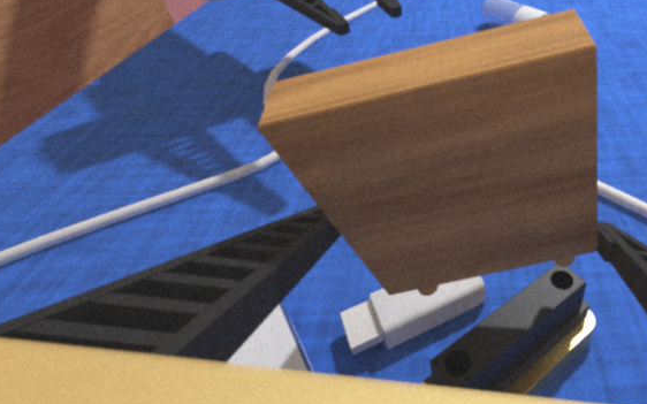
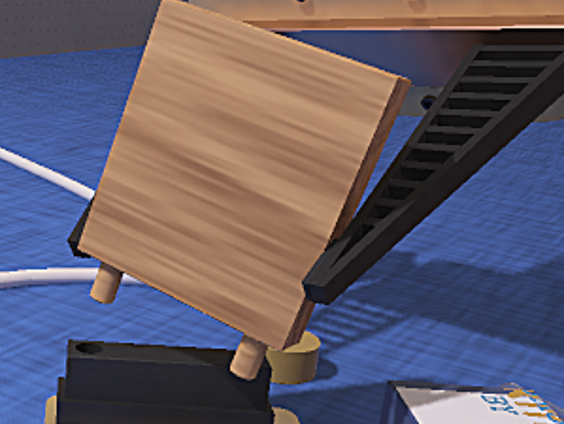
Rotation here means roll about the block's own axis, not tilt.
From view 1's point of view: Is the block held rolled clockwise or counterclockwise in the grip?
counterclockwise
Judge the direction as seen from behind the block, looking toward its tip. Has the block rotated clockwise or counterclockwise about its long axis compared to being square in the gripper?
counterclockwise
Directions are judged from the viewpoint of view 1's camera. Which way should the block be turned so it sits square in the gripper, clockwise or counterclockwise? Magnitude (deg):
11 degrees clockwise
